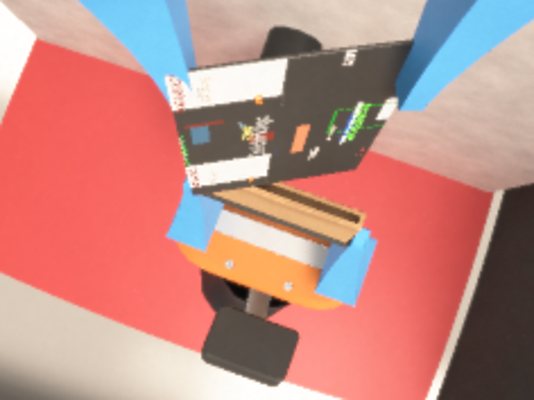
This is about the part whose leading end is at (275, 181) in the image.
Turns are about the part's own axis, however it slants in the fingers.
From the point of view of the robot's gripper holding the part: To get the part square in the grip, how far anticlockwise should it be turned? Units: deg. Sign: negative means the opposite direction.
-10
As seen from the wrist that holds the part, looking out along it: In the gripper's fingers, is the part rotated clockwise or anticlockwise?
anticlockwise
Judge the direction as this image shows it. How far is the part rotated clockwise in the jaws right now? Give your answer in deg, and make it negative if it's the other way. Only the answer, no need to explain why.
-10
